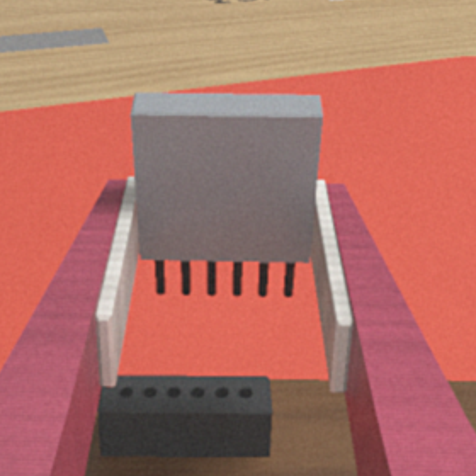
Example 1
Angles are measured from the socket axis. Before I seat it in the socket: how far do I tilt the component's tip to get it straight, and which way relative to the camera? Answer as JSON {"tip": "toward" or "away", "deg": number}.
{"tip": "toward", "deg": 10}

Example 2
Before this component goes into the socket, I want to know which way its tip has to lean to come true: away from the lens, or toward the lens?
Toward the lens

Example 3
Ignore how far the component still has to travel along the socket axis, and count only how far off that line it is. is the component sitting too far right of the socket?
yes

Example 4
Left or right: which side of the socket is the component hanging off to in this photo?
right
